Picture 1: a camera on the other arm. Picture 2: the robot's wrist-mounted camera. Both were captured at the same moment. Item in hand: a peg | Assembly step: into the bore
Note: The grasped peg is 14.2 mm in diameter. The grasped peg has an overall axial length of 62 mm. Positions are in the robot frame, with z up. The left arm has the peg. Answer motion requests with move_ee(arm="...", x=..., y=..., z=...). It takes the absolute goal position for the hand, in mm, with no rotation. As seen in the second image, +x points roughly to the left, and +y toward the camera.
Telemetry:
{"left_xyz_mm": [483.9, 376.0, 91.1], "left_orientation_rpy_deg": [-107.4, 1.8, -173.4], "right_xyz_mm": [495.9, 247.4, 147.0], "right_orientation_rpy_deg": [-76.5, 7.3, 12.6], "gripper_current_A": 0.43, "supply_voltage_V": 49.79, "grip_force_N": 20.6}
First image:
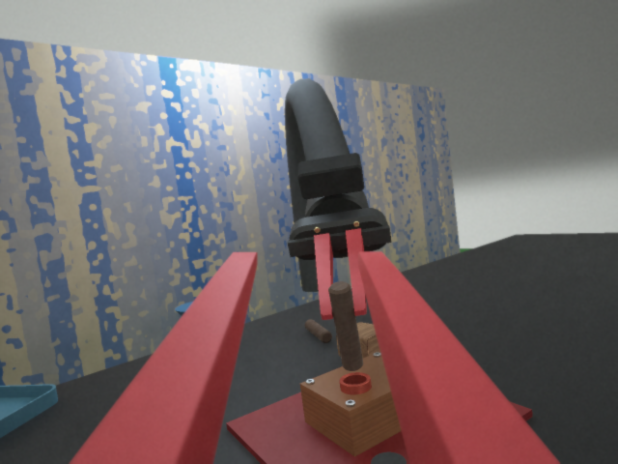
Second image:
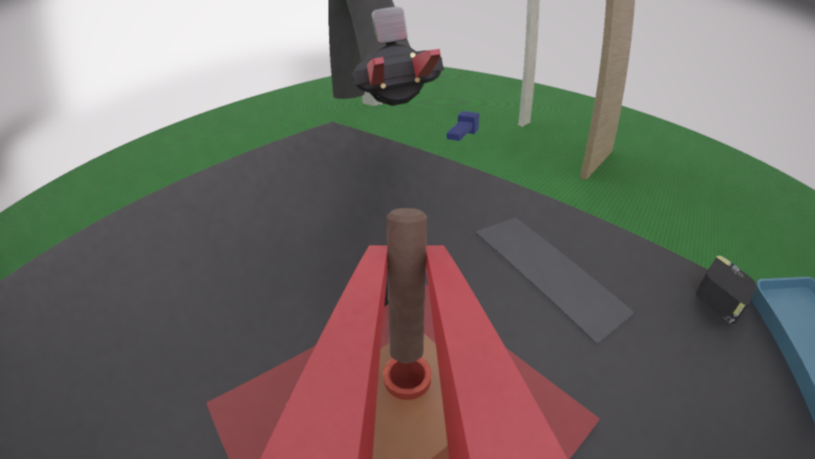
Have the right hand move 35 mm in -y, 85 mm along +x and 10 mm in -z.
move_ee(arm="right", x=580.9, y=212.4, z=137.0)
